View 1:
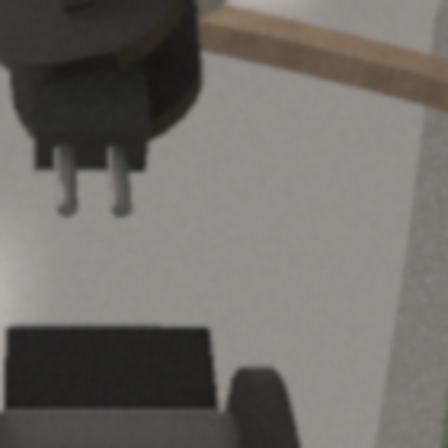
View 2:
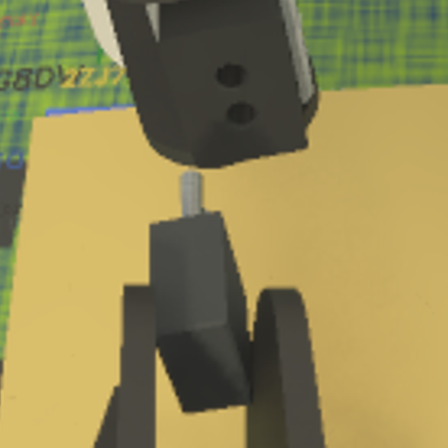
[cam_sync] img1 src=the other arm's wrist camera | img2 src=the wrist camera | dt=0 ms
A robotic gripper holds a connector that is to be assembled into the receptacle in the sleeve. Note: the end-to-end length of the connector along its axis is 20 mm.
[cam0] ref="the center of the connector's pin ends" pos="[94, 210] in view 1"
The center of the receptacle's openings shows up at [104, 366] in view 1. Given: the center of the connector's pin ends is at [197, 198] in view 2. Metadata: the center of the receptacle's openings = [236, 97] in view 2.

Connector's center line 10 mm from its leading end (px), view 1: [90, 136]
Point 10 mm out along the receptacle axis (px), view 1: [100, 278]
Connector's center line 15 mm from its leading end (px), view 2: [202, 322]
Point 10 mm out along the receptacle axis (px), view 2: [242, 161]
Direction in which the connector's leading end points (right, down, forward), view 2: [0.00, -0.79, 0.62]
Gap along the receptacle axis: 15 mm
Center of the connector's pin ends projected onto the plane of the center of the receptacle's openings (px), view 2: [193, 100]
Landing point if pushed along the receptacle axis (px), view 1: [100, 338]

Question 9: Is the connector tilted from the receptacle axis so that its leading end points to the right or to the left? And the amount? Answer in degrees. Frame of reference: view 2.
0 deg

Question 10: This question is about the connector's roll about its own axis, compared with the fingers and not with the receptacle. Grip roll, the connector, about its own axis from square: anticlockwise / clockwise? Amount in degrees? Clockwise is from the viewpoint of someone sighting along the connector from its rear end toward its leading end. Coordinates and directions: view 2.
Anticlockwise, 17 deg

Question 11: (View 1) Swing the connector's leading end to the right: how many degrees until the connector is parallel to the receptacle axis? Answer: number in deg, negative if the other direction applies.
0

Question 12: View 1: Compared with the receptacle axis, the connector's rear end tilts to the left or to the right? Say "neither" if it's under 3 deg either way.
neither
